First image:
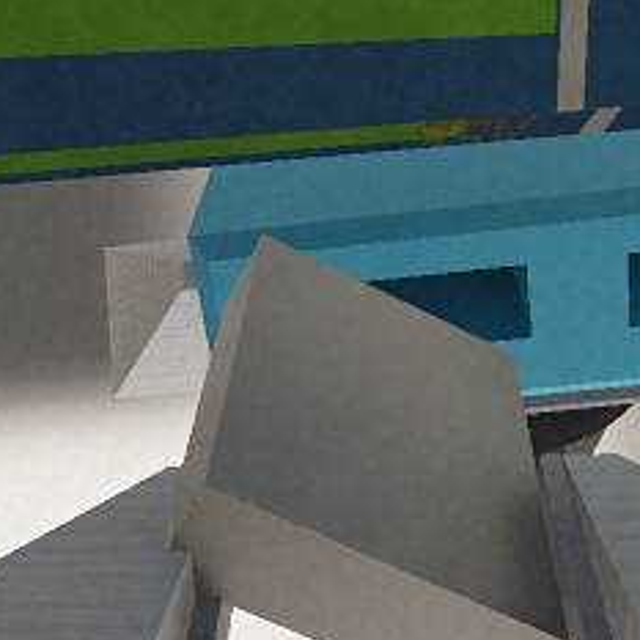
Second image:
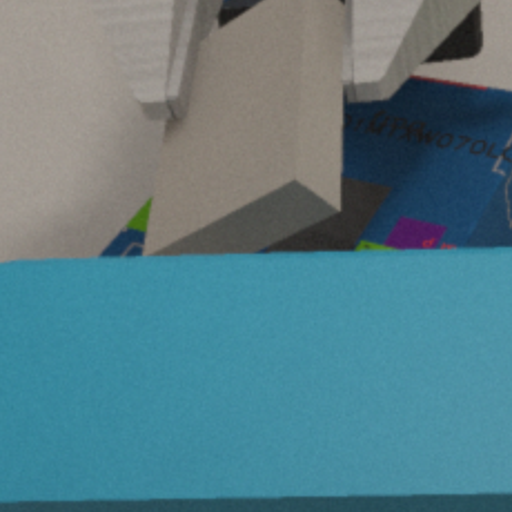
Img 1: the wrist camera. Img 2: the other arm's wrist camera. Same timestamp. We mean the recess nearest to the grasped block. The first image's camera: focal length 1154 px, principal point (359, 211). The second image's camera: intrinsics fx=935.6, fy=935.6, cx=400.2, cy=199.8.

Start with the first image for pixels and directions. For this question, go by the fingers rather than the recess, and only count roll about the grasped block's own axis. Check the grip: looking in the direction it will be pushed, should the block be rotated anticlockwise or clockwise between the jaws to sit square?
It should be rotated anticlockwise between the jaws.
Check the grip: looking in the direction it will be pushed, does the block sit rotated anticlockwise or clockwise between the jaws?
It sits rotated clockwise between the jaws.
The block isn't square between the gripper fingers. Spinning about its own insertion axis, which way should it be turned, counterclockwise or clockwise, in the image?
counterclockwise
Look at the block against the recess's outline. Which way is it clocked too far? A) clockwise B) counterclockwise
A
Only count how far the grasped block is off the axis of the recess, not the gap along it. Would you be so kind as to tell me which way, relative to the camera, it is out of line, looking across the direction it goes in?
Toward the camera
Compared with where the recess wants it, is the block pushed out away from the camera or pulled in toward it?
Pulled in
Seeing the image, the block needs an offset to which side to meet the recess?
The right
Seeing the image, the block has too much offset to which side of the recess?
The left
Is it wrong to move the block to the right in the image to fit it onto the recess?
No
